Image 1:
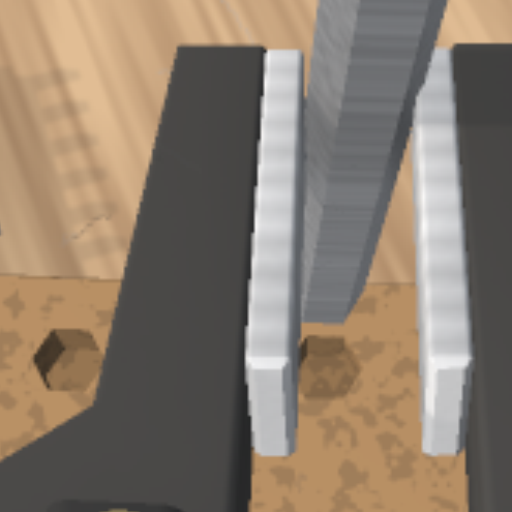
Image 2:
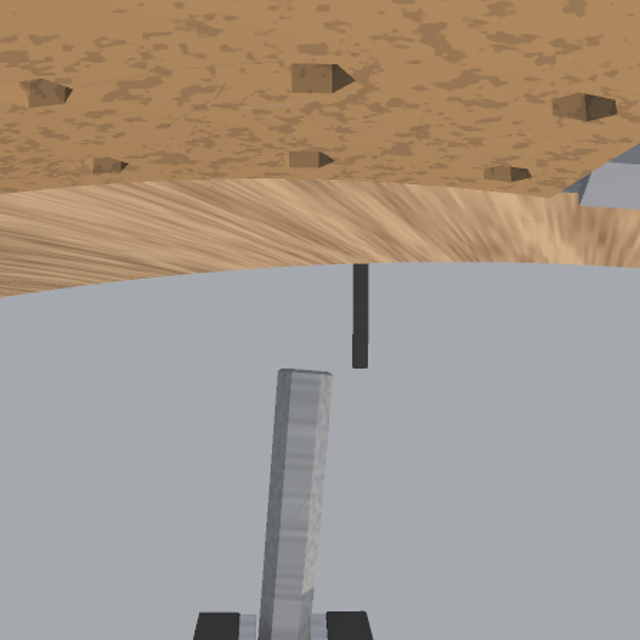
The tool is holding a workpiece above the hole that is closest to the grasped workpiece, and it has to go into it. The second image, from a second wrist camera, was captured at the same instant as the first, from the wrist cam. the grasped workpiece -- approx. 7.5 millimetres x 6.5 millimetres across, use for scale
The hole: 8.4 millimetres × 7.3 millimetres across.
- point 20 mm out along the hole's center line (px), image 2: (304, 299)
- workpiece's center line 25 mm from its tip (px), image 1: (343, 195)
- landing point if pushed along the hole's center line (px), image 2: (307, 159)
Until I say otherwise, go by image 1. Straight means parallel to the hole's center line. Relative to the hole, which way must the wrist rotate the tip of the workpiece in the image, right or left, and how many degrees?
Right, 3 degrees
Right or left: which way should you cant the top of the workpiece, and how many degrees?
Left, 3 degrees
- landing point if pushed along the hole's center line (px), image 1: (322, 368)
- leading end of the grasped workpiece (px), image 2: (305, 369)
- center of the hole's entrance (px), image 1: (325, 367)
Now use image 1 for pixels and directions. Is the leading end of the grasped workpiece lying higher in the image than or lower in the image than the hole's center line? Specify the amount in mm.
0 mm
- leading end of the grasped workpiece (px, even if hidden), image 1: (322, 291)
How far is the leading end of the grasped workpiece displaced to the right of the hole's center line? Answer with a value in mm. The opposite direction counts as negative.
0
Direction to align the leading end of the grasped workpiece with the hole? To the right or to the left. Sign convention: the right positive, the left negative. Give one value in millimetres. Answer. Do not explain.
0
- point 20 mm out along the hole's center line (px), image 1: (325, 317)
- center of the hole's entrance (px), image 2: (304, 160)
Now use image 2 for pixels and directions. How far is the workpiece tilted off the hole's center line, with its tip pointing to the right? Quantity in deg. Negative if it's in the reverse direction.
3
